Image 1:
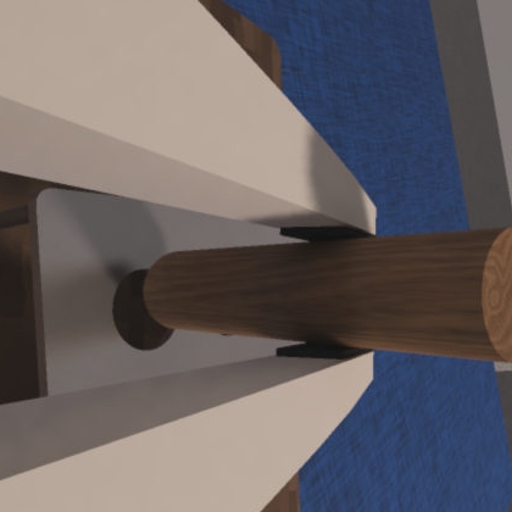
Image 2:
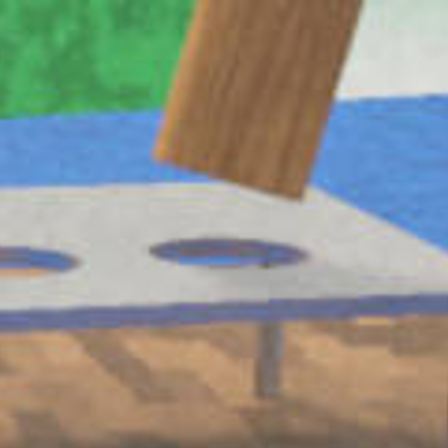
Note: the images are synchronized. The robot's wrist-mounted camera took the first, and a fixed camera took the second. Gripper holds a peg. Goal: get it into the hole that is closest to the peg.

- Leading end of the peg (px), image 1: [181, 289]
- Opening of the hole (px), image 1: [147, 309]
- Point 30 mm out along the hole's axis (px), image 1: [221, 300]
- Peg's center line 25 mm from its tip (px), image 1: [226, 290]
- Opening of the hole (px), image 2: [229, 252]
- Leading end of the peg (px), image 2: [226, 180]
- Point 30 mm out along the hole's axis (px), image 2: [239, 58]
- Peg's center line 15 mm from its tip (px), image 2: [256, 85]
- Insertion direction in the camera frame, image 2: [-0.01, 0.92, 0.39]
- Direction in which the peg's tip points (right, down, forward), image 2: [-0.28, 0.93, 0.23]
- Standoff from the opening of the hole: 12 mm
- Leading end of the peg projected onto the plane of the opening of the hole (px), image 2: [222, 259]
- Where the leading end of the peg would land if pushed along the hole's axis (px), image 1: [153, 293]

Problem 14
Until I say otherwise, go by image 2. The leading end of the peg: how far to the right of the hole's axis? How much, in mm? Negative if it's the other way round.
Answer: -1

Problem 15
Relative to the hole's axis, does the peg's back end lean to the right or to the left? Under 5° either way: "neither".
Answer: Right

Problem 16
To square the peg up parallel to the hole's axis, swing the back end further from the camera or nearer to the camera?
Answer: Nearer

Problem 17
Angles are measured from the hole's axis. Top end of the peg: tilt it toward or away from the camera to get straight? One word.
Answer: toward

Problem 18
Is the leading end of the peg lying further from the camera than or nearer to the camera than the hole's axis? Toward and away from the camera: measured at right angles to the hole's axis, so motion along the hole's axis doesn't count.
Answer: Nearer

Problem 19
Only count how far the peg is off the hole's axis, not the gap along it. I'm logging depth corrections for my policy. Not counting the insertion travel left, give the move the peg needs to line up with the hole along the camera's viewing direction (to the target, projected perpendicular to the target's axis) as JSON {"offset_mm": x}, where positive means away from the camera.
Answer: {"offset_mm": 5}

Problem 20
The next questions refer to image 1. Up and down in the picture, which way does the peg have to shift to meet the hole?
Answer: Down

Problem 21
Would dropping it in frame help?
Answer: Yes

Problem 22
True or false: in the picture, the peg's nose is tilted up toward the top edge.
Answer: True
